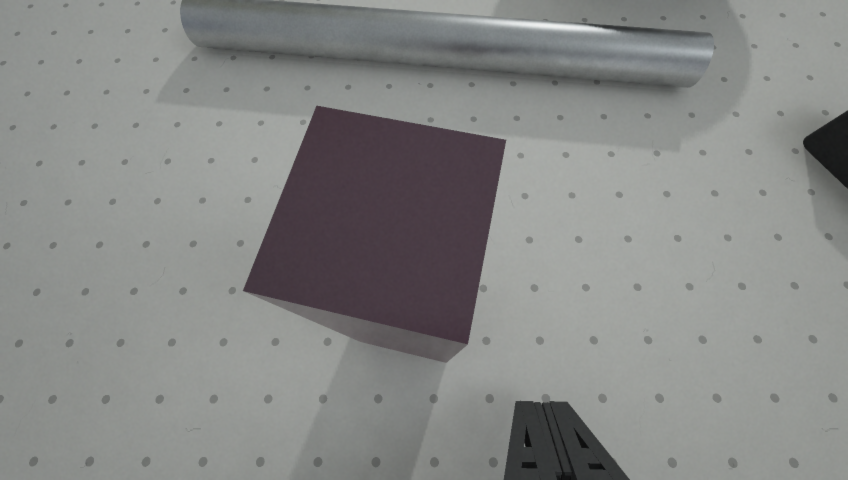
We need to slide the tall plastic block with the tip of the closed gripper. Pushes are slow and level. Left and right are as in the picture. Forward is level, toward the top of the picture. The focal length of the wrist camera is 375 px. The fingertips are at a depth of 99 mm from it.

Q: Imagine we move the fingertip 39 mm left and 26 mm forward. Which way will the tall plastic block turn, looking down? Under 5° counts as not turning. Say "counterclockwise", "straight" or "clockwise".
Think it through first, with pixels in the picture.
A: The push goes from (540, 407) to (393, 309).
In the picture, it goes mostly left.
The center of mass is at (404, 280). Projected to the push's height, it's at (411, 300).
The push's line passes below the center of mass.
Pushing left, below the center of mass, turns it clockwise.
Answer: clockwise

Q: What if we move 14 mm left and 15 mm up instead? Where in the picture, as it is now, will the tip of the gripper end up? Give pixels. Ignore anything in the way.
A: (497, 412)

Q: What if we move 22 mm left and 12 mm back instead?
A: (459, 456)
